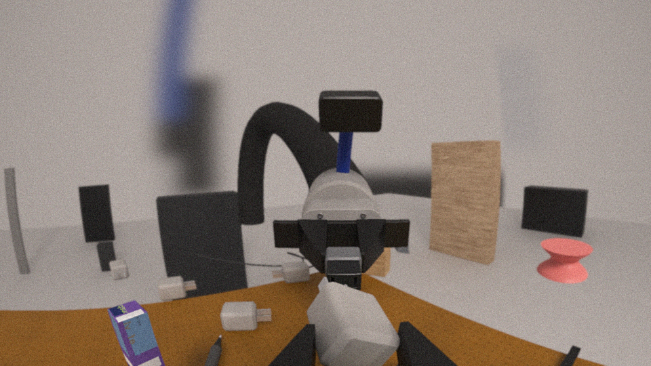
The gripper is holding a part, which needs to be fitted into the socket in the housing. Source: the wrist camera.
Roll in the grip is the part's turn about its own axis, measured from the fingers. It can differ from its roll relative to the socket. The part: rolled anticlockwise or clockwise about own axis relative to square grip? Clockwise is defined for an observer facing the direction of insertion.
Clockwise

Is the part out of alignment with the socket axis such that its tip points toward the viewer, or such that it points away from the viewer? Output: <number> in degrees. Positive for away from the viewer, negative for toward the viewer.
-2

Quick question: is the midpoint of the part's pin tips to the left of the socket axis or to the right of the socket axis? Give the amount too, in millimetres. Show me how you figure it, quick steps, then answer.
Tip at (332, 285), socket at (344, 282)
Gap along the axis ≈ 11.7 mm
Pushed straight in, it lands at (332, 273)
Its miss has a component of 11.1 px to the left
Scale that way ≈ 1.79 px/mm
Offset = 11.1 / 1.79 = 6.2 mm
=> 6.2 mm left

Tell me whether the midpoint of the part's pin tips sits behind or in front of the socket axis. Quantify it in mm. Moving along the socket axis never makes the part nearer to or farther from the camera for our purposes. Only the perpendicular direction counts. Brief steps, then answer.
Tip at (332, 285), socket at (344, 282)
Gap along the axis ≈ 11.7 mm
Pushed straight in, it lands at (332, 273)
Its miss has a component of 9.4 px toward the viewer
Scale that way ≈ 1.49 px/mm
Offset = 9.4 / 1.49 = 6.3 mm
=> 6.3 mm in front

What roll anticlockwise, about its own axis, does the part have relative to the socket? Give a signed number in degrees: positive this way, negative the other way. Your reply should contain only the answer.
-31
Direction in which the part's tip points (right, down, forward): [-0.21, -0.25, 0.95]
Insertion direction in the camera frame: [0.03, -0.22, 0.98]
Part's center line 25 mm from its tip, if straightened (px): (331, 315)
